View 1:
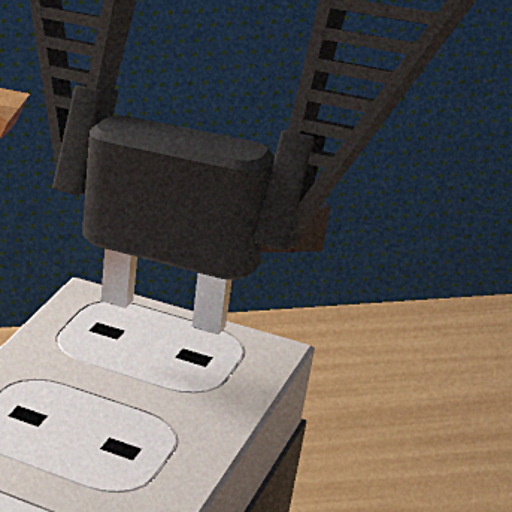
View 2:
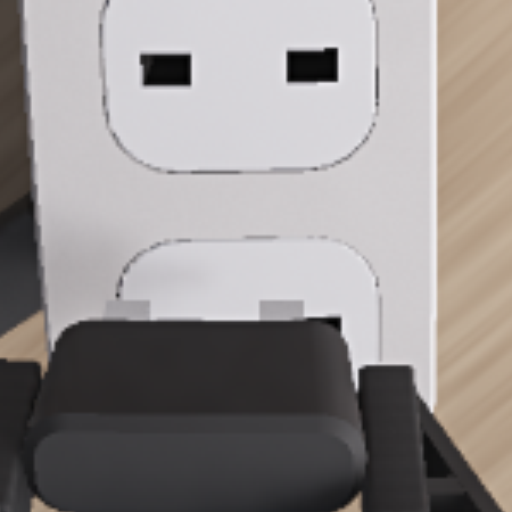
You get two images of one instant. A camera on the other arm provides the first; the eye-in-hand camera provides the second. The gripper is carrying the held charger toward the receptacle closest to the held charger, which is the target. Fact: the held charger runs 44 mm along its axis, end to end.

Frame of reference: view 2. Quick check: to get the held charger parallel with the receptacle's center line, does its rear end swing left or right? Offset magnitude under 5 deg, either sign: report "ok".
ok
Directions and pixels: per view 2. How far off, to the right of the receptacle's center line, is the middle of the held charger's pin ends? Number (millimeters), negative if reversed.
-6.9
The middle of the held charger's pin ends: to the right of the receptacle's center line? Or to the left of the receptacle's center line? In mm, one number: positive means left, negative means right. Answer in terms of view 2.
+6.9
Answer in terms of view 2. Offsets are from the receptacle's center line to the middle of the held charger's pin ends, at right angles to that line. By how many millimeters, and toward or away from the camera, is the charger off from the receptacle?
10.7 mm toward the camera.
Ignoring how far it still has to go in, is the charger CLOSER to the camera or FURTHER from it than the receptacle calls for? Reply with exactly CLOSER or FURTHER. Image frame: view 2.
CLOSER
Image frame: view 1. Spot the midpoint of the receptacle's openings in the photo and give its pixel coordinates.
[149, 344]
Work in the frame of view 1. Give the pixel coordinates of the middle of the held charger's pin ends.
[161, 315]
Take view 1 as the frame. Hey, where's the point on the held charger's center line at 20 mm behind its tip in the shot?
[169, 237]
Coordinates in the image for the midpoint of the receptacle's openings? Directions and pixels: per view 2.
[248, 333]
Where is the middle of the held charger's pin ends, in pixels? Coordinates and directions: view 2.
[205, 311]
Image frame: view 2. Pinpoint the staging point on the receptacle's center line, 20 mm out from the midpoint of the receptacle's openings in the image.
[245, 393]
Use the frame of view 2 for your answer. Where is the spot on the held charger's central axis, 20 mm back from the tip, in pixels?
[200, 376]
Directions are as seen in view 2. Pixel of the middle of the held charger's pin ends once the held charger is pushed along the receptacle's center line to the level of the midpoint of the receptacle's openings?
[210, 269]
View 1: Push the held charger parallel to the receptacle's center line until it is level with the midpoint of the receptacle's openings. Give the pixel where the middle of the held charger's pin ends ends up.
[154, 372]
